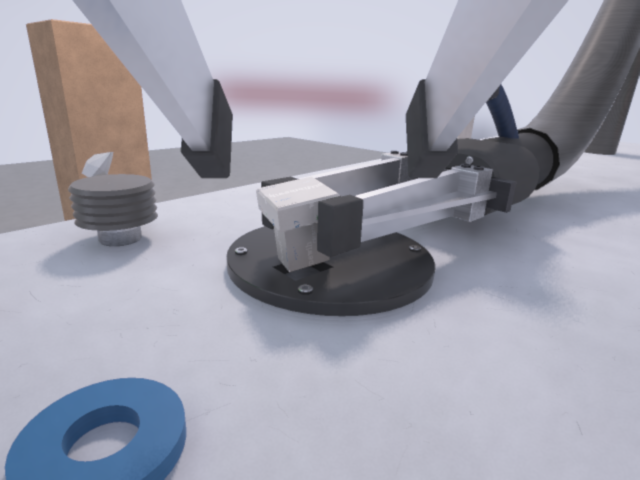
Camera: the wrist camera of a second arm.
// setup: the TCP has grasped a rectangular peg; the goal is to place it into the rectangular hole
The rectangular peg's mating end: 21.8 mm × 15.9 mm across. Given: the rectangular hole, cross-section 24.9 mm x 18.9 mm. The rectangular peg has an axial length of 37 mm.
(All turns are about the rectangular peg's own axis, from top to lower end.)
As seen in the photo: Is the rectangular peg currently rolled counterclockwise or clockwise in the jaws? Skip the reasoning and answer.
clockwise
